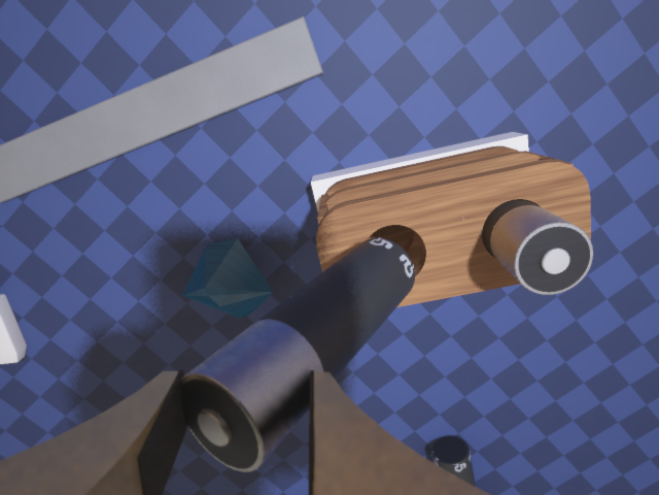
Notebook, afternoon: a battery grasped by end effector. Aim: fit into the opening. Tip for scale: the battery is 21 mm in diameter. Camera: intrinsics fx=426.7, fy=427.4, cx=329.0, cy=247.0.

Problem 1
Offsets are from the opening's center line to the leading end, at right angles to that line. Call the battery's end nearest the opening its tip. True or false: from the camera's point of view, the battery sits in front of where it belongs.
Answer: True
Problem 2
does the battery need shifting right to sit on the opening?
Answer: yes
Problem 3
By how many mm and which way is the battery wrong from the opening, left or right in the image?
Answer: 5 mm left
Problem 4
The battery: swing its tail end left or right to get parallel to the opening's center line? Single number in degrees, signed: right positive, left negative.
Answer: 30
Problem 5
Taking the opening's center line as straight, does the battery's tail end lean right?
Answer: no
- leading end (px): x=383, y=269
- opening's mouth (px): x=394, y=255
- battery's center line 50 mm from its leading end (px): x=284, y=361
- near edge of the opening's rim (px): x=385, y=226
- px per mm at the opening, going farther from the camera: 2.8
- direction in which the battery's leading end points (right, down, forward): [0.52, -0.36, 0.77]
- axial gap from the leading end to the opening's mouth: 14 mm
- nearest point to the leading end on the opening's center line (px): x=399, y=271
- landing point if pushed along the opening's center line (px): x=378, y=253
